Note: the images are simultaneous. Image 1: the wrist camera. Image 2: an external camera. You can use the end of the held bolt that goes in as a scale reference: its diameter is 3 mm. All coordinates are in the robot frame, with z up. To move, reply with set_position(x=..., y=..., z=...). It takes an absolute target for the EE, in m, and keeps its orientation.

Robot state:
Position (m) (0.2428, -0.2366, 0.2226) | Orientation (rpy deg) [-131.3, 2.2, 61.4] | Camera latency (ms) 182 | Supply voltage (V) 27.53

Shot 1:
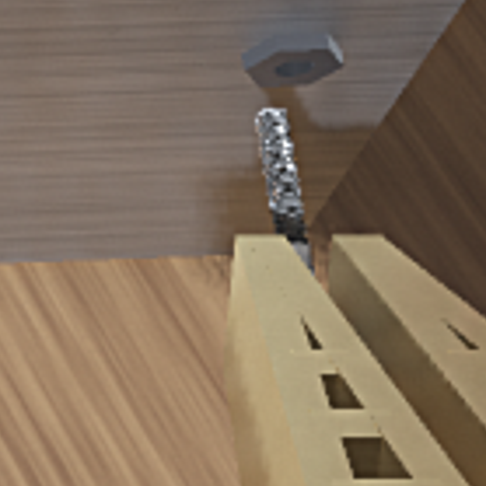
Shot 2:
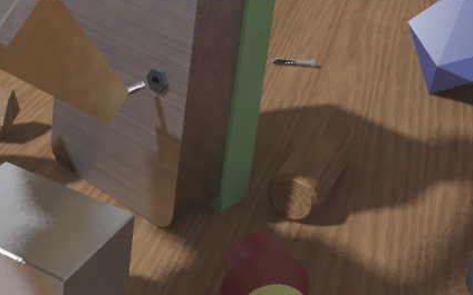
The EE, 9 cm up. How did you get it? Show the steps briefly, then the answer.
Now at (0.2428, -0.2366, 0.2226)
Move by (0.0000, 0.0000, 0.0900)
x: 0.2428 + 0.0000 = 0.2428
y: -0.2366 + 0.0000 = -0.2366
z: 0.2226 + 0.0900 = 0.3126
Answer: set_position(x=0.2428, y=-0.2366, z=0.3126)
